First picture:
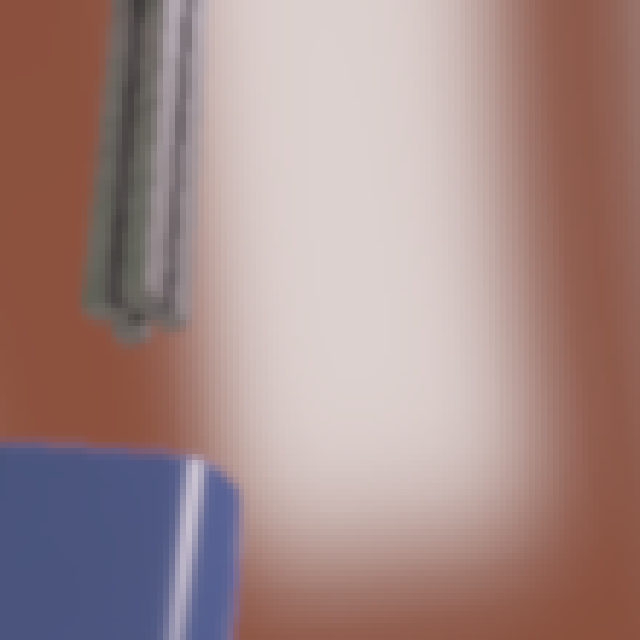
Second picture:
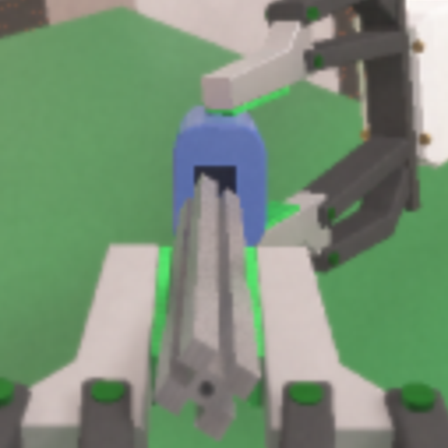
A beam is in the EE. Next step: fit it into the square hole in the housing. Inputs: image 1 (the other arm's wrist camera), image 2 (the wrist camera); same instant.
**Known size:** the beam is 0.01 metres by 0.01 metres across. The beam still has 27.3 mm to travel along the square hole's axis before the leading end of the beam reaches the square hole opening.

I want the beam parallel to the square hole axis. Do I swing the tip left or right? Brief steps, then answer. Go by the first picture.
Tip at (136, 317)
50 mm back along its center line: (158, 31)
If it were straight, that would be at (177, 30)
The difference has a component of 18.6 px left
At about 7.02 px/mm, that's 18.6 / 7.02 = 2.6 mm
Its back end leans asin(2.6 / 50) = 3° that way, so its tip points right
=> left
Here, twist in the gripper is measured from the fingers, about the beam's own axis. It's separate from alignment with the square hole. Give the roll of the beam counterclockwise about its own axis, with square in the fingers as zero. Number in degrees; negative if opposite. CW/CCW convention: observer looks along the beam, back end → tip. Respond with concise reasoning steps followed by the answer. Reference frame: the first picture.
Across its tip, its midline runs from (104, 329) to (168, 305)
Square in the fingers, that would run from (96, 317) to (175, 318)
So it's rolled about 32° clockwise
=> -32
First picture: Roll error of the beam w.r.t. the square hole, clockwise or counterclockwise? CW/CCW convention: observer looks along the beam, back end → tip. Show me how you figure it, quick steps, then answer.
Across its tip, its midline runs from (104, 329) to (168, 305)
Matched to the square hole, that would run from (96, 317) to (175, 318)
So it's rolled about 32° clockwise
=> clockwise
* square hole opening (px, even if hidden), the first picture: (107, 501)
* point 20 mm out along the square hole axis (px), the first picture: (128, 359)
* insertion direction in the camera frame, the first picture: [-0.15, 0.83, -0.54]
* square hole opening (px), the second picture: (214, 185)
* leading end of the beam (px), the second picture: (209, 203)
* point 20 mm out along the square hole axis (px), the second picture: (215, 198)
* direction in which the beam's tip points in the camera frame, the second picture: [0.02, -0.06, 1.00]
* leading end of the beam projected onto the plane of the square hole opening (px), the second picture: (209, 185)
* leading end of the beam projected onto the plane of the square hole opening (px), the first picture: (108, 506)
